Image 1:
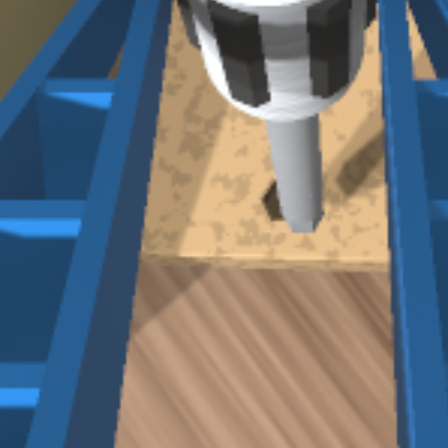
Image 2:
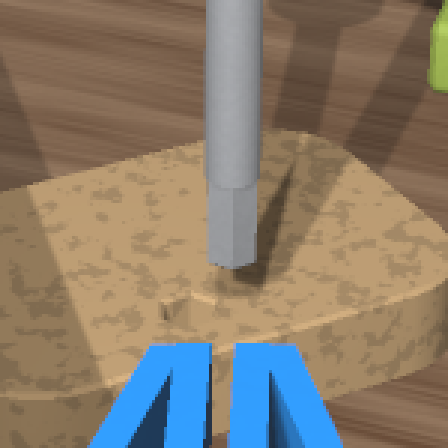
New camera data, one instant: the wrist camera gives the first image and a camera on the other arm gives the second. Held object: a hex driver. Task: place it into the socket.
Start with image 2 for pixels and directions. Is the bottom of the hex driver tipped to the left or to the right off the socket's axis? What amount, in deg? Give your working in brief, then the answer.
Bottom at [231, 257]
20 mm back along its center line: [233, 89]
If it were straight, that would be at [236, 89]
The difference has a component of 2.7 px to the left
At about 9.8 px/mm, that's 2.7 / 9.8 = 0.3 mm
Its top leans asin(0.3 / 20) = 1° that way, so its bottom points to the right
Final answer: Right, 1 degree

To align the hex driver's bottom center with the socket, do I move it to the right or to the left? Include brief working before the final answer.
Bottom at [231, 257], socket at [190, 309]
Gap along the axis ≈ 7.6 mm
Pushed straight in, it lands at [229, 318]
Its miss has a component of 39.6 px to the right
Scale that way ≈ 9.34 px/mm
Offset = 39.6 / 9.34 = 4.2 mm
Final answer: Left

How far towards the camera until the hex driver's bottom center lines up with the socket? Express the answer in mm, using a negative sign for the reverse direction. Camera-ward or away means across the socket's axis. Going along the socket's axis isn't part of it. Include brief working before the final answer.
Bottom at [231, 257], socket at [190, 309]
Gap along the axis ≈ 7.6 mm
Pushed straight in, it lands at [229, 318]
Its miss has a component of 8.4 px nearer to the camera
Scale that way ≈ 4.98 px/mm
Offset = 8.4 / 4.98 = 1.7 mm
Final answer: -1.7
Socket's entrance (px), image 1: [285, 198]
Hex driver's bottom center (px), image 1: [303, 215]
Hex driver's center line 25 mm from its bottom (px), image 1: [299, 178]
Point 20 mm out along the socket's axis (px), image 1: [281, 171]
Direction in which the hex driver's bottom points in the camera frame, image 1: [0.01, 0.39, 0.92]
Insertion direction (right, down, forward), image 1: [0.00, 0.38, 0.92]
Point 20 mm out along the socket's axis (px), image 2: [193, 145]
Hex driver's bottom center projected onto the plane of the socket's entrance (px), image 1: [303, 224]
